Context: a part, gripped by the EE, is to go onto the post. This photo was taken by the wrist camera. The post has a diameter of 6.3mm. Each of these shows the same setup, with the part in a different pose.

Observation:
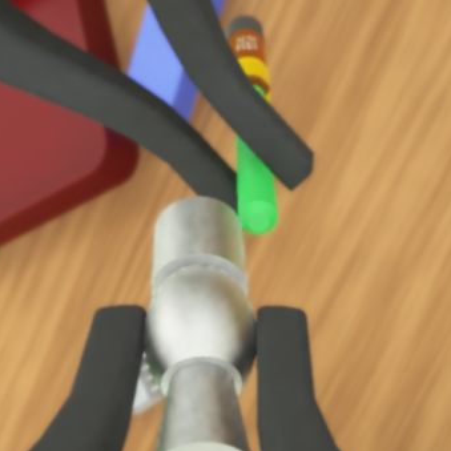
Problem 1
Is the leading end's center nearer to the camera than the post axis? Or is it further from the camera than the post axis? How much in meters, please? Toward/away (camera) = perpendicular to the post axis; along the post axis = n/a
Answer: further, 0.0012 m
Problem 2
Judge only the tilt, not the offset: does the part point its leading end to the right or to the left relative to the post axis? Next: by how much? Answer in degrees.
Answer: left, 2 deg
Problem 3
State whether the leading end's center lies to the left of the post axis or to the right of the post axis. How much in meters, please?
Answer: left, 0.0095 m
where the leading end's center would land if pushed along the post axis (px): (198,229)

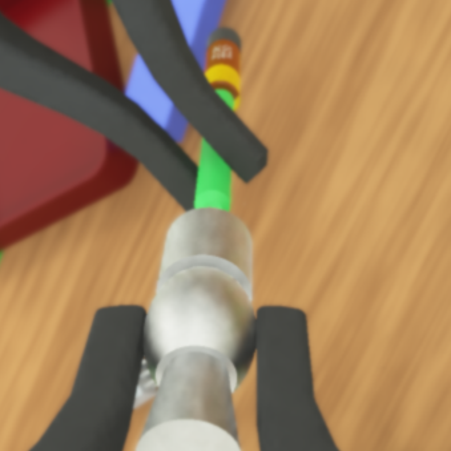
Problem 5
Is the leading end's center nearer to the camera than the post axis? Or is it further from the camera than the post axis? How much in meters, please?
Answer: nearer, 0.0016 m
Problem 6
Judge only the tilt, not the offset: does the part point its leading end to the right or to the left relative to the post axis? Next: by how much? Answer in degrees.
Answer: right, 1 deg
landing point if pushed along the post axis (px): (212,201)

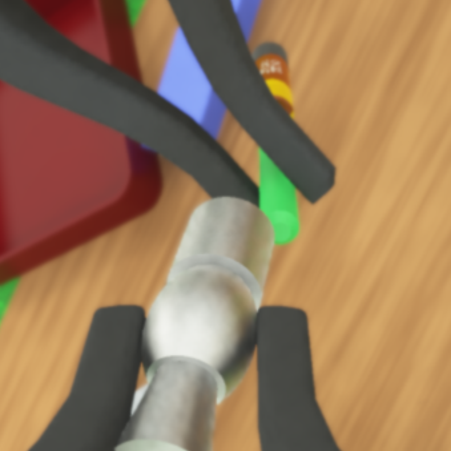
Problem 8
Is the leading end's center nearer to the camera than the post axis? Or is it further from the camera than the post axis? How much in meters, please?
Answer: nearer, 0.0009 m
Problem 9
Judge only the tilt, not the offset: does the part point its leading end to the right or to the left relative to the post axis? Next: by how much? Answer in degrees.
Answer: right, 9 deg
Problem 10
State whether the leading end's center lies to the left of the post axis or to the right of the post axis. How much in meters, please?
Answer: left, 0.0077 m
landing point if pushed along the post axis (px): (231,228)

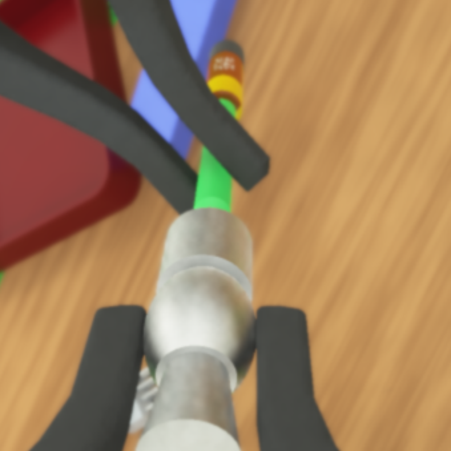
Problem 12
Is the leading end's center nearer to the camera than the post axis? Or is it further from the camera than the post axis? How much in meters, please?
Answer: 0.0000 m
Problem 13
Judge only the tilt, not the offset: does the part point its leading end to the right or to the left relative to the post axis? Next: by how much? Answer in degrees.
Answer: 0 deg
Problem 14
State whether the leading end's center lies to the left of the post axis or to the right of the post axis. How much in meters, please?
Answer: 0.0000 m
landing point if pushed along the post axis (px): (211,217)

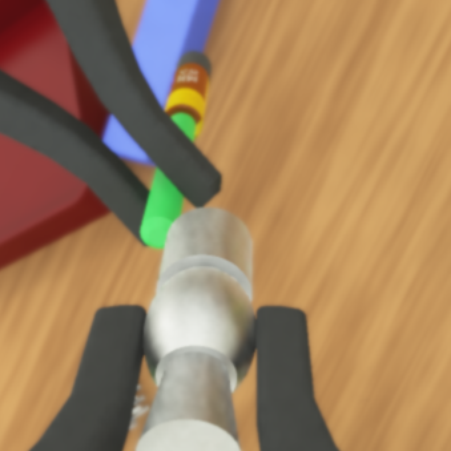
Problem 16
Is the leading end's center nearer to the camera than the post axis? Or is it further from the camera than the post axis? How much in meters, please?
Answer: nearer, 0.0035 m
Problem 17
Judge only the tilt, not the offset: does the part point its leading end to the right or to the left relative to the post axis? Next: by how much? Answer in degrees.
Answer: 0 deg
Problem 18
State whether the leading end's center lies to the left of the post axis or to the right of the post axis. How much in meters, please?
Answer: right, 0.0084 m
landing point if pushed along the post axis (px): (210,226)

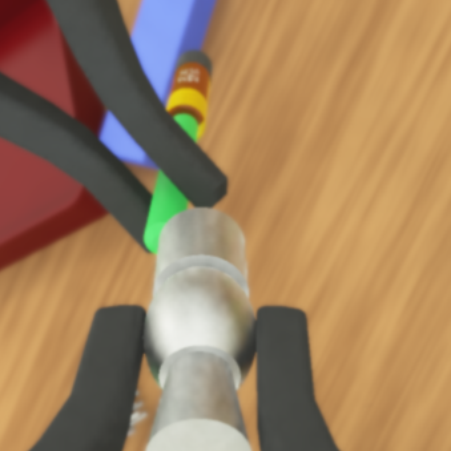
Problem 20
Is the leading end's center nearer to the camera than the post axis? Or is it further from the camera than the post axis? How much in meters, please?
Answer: nearer, 0.0010 m
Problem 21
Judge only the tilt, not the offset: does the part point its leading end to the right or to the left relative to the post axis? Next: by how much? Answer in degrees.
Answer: left, 2 deg
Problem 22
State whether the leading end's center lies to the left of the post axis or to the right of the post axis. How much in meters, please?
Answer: right, 0.0062 m
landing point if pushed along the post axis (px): (201,243)

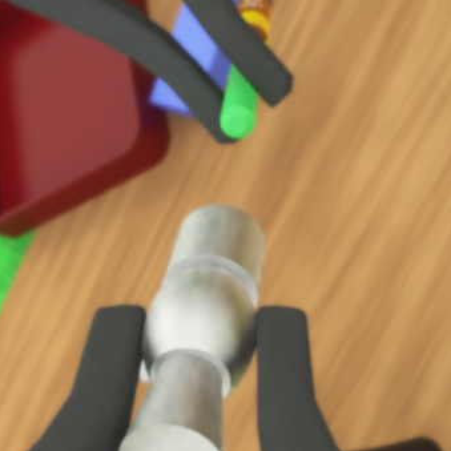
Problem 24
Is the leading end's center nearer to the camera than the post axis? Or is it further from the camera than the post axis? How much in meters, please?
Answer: further, 0.0089 m
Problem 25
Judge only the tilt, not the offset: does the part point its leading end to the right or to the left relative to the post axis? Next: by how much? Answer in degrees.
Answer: right, 3 deg
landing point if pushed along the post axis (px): (232,169)

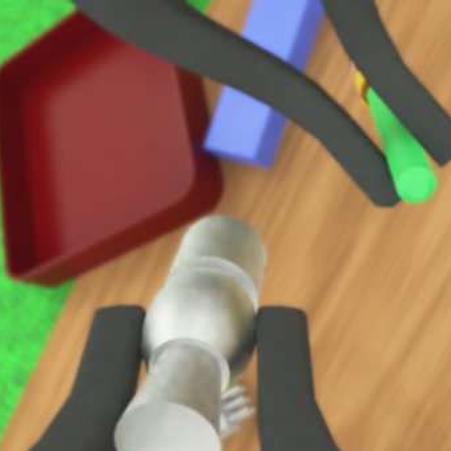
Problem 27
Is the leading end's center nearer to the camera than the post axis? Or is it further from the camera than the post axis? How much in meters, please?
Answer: further, 0.0045 m
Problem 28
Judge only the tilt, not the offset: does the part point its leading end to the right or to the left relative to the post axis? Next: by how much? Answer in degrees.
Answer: right, 4 deg
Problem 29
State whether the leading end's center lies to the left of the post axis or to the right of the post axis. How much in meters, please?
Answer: left, 0.0318 m
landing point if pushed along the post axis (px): (226,234)
